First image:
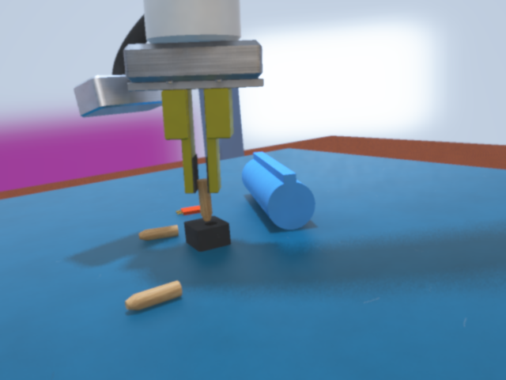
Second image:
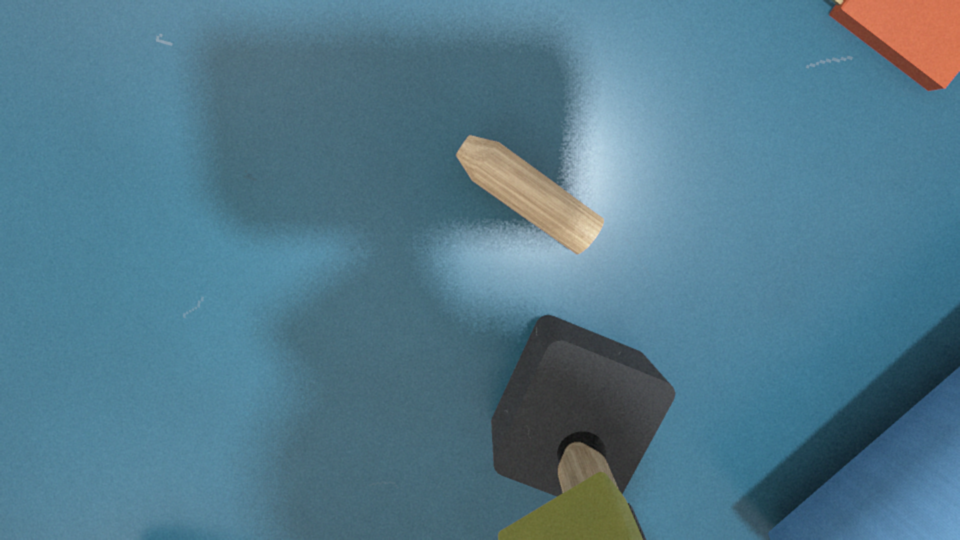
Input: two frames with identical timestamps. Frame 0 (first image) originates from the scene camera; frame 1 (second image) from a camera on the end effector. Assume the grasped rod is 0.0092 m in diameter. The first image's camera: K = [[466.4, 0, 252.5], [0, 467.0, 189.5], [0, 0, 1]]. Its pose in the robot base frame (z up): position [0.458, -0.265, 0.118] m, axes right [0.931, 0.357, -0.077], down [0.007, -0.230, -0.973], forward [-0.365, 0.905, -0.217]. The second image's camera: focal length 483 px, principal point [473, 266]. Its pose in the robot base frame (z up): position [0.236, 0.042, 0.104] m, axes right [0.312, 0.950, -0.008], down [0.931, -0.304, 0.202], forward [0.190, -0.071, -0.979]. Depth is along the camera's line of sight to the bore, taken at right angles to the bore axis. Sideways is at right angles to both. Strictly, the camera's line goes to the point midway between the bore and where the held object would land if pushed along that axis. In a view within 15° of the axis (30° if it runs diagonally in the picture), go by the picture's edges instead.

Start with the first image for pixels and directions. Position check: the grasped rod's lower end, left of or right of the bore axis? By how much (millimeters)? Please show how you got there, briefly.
Tip at [207, 220], bore at [210, 223]
Gap along the axis ≈ 2.9 mm
Pushed straight in, it lands at [207, 223]
Its miss has a component of 3.3 px left
Scale that way ≈ 1.3 px/mm
Offset = 3.3 / 1.3 = 2.5 mm
Answer: left, 2.5 mm
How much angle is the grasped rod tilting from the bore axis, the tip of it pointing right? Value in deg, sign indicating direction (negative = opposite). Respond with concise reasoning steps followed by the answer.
Tip at [207, 220]
30 mm back along its center line: [203, 182]
If it were straight, that would be at [203, 182]
The difference has a component of 0.0 px left
At about 1.33 px/mm, that's 0.0 / 1.33 = 0.0 mm
Its rear end leans asin(0.0 / 30) = 0° that way
Answer: 0
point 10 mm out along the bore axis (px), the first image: [209, 211]
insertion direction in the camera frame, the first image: [0.08, 0.97, 0.22]
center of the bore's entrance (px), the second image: [581, 453]
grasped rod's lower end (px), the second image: [576, 453]
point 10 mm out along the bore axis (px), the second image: [593, 485]
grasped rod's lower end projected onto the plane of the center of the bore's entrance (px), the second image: [574, 444]
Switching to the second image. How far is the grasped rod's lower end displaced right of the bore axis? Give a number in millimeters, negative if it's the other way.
-0.8
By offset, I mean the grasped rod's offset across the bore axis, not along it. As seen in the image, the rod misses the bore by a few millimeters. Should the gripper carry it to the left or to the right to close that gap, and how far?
To the right, 0.8 mm
